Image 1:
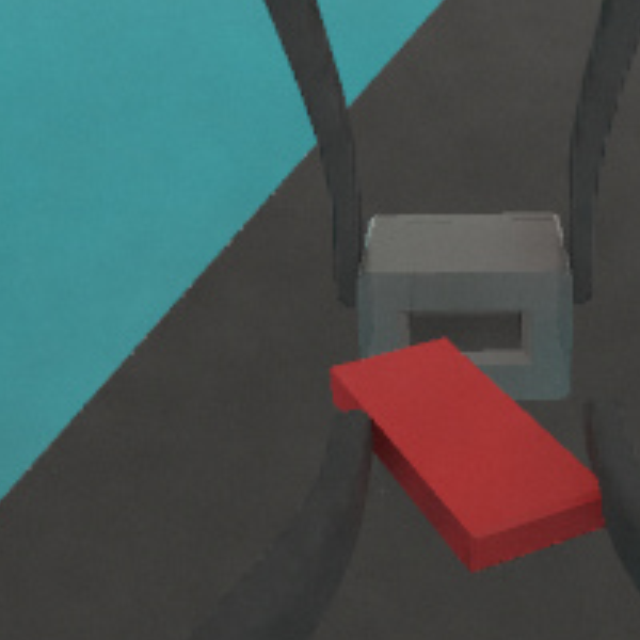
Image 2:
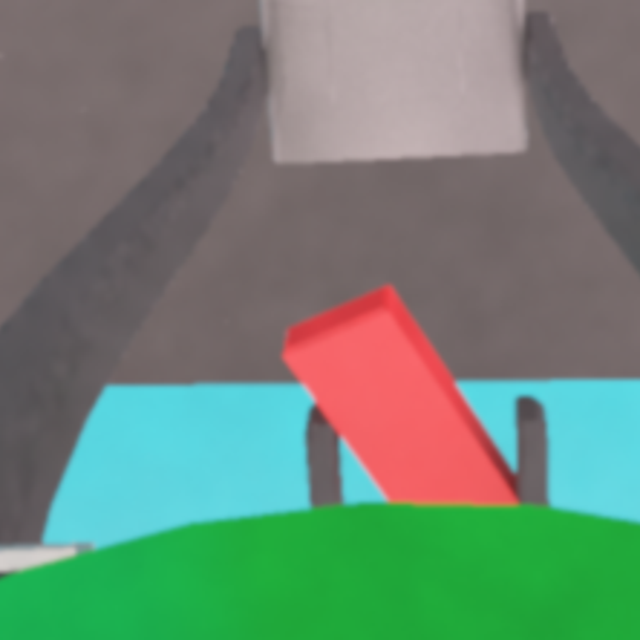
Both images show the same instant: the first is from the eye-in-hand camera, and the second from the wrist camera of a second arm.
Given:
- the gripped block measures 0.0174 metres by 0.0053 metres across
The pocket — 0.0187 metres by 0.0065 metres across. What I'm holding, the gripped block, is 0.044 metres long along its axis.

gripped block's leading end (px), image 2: (334, 317)
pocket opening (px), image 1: (465, 337)
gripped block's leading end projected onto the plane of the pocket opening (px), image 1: (397, 293)
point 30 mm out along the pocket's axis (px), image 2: (408, 289)

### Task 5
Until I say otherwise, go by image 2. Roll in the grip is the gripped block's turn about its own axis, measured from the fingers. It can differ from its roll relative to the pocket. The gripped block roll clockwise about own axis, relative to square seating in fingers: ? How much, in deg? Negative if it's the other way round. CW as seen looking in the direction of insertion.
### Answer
+1

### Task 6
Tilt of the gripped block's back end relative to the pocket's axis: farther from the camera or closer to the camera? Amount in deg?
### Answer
1° farther
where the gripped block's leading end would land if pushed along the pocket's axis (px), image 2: (321, 147)
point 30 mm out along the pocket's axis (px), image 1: (465, 423)
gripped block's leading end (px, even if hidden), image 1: (387, 367)

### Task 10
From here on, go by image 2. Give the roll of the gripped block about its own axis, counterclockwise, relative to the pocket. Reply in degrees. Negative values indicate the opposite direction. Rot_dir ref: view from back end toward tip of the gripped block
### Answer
+3
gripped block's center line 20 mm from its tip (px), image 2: (400, 411)
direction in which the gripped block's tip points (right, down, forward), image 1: [-0.43, -0.31, 0.85]

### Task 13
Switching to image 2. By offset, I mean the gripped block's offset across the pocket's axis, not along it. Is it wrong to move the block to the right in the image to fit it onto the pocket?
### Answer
No

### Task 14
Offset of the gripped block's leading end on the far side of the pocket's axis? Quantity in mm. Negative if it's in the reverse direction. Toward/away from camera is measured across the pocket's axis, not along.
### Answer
-7.3
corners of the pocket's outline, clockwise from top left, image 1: (407, 319), (522, 318), (522, 355), (409, 356)

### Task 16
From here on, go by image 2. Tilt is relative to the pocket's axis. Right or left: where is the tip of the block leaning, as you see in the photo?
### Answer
left
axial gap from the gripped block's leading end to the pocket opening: 28.0 mm
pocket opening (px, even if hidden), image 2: (399, 114)
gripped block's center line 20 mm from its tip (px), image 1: (448, 432)

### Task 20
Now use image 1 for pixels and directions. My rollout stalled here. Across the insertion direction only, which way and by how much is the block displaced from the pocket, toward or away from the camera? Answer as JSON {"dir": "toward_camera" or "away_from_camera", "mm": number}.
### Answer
{"dir": "toward_camera", "mm": 7.0}

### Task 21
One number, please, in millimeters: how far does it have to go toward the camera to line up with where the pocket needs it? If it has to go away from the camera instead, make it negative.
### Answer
-7.0 mm
